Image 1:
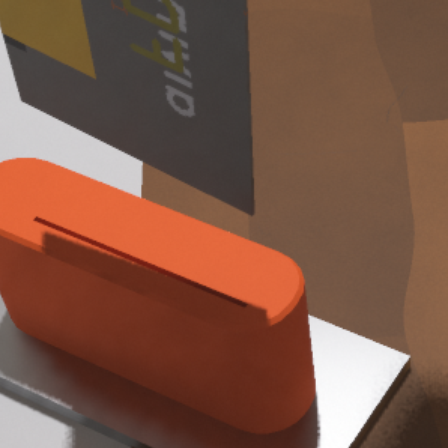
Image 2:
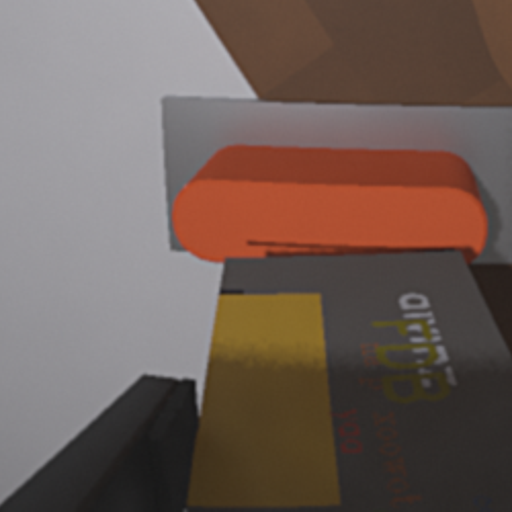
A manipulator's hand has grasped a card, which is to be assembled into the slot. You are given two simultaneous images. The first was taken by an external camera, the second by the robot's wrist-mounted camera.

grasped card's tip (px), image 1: (136, 157)
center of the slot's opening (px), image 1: (137, 260)
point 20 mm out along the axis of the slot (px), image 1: (116, 187)
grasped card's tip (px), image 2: (343, 256)
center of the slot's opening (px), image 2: (349, 247)
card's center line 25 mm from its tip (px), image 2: (352, 313)
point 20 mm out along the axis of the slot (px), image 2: (344, 280)
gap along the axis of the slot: 22.2 mm
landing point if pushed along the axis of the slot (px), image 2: (350, 222)
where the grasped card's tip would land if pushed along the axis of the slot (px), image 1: (157, 239)
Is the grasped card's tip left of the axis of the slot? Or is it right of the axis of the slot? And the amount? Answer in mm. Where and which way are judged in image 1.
5.2 mm right
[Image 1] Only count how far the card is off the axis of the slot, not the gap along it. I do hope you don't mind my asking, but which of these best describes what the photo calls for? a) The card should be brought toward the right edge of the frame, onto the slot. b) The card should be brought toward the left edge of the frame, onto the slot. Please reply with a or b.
b
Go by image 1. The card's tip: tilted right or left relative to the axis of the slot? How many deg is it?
3 degrees left
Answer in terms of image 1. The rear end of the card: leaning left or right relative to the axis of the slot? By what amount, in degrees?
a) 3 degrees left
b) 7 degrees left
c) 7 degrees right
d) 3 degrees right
d
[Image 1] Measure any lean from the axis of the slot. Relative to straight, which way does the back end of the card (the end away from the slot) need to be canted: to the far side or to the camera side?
Far side
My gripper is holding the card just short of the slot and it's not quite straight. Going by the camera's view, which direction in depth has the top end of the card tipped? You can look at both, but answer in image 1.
Toward the camera
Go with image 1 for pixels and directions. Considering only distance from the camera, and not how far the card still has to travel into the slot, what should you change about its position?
Move it closer to the camera
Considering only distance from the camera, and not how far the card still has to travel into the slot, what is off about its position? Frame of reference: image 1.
It is too far from the camera
